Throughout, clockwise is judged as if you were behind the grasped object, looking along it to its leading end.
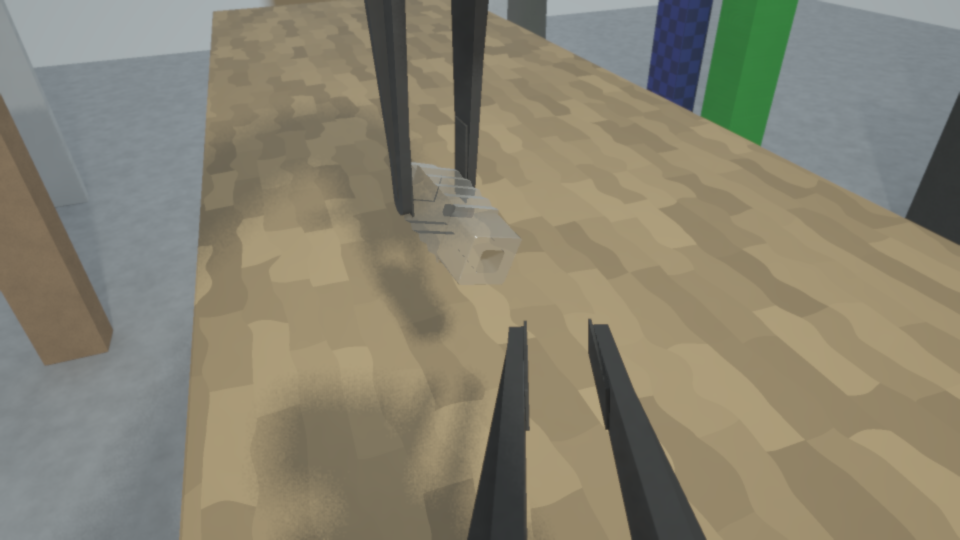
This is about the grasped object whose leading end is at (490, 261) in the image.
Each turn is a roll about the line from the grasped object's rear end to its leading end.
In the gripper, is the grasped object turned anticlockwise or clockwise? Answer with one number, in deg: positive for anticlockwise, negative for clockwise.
20
